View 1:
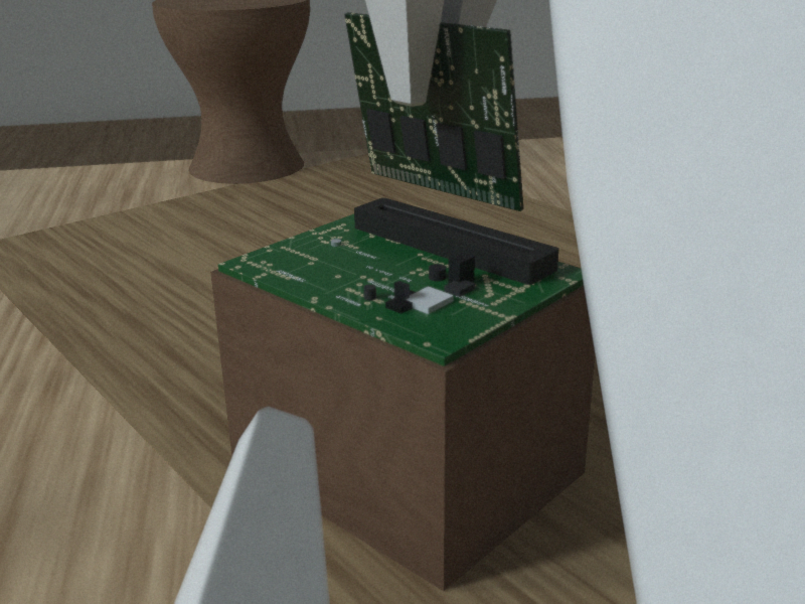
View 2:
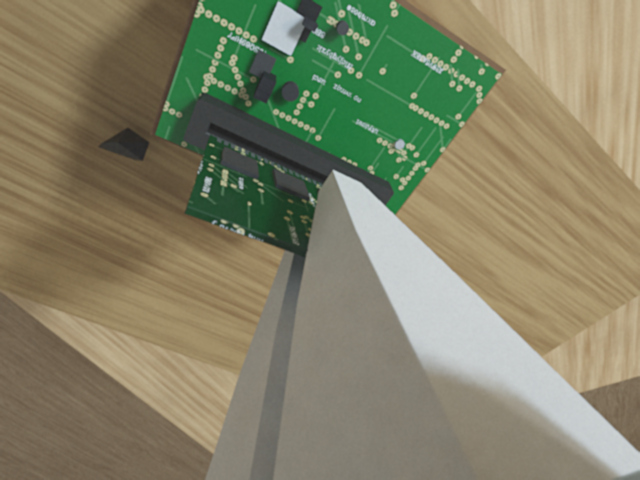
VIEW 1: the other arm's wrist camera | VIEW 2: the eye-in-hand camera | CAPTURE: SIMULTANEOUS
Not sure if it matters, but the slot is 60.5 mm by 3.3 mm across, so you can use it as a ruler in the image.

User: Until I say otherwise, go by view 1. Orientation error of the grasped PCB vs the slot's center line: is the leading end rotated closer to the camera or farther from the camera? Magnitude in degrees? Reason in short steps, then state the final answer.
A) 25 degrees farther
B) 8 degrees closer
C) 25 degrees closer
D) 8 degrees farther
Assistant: Leading end at [443, 190]
30 mm back along its center line: [431, 97]
If it were straight, that would be at [443, 92]
The difference has a component of 3.1 px closer to the camera
At about 0.77 px/mm, that's 3.1 / 0.77 = 4.0 mm
Its back end leans asin(4.0 / 30) = 8° that way, so its leading end points farther from the camera
=> D
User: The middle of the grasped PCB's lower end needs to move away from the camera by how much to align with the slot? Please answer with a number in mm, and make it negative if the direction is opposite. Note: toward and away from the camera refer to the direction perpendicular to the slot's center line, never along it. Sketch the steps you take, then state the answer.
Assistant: View 1: leading end at [443, 190], slot at [450, 227]
View 2: leading end at [302, 178], slot at [295, 167]
Let g be the gap along the axis, d the offset away from view 1's camera, and s the offset to the right in view 1
s ≈ -2.3 mm
In view 1 it looks 11.1 mm out along the axis: 0.94 g + 0.35 d = 11.1
In view 2 it looks 3.1 mm out along the axis: 0.45 g + 0.88 d + 0.14 s = 3.1
Solving: g = 12.8 mm, d = -2.7 mm
=> 2.7
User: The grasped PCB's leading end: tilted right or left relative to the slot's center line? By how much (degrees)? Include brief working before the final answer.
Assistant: Leading end at [443, 190]
30 mm back along its center line: [431, 97]
If it were straight, that would be at [443, 92]
The difference has a component of 12.3 px left
At about 3.46 px/mm, that's 12.3 / 3.46 = 3.6 mm
Its back end leans asin(3.6 / 30) = 7° that way, so its leading end points right
=> 7 degrees right
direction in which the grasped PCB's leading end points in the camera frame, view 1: [0.14, 0.83, 0.54]
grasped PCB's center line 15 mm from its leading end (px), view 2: [309, 195]
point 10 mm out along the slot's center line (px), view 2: [296, 182]
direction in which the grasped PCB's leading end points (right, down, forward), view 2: [-0.17, -0.45, 0.88]
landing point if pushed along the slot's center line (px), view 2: [301, 159]
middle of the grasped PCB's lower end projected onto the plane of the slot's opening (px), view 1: [442, 229]
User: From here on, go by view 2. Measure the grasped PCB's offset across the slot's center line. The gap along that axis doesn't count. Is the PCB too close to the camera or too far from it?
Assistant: Too close
